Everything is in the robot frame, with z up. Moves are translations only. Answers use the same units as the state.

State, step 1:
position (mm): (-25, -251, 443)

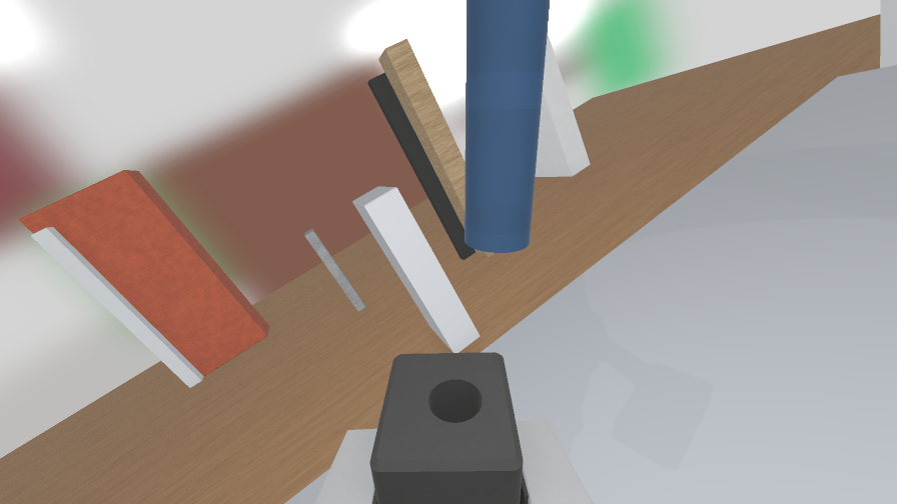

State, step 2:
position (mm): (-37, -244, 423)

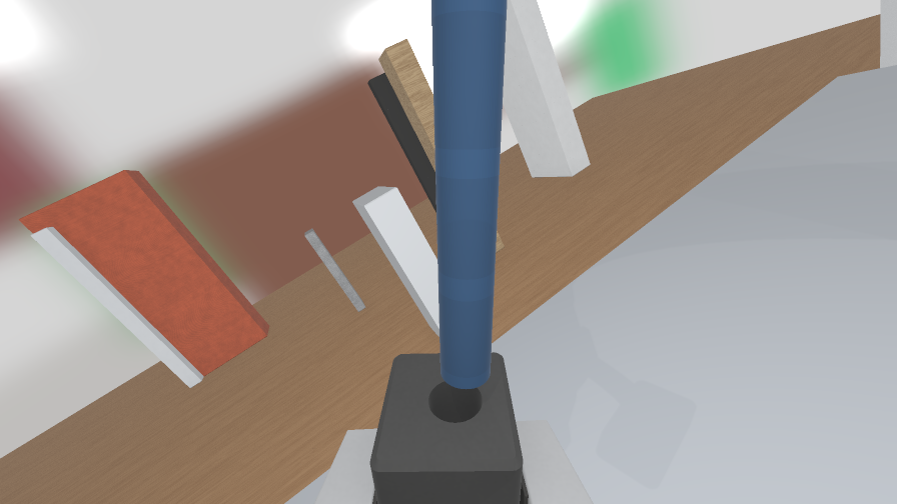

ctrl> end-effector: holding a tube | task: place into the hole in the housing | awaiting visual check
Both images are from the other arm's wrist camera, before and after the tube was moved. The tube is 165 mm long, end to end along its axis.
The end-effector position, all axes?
(-37, -244, 423)
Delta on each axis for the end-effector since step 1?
(-12, 7, -20)
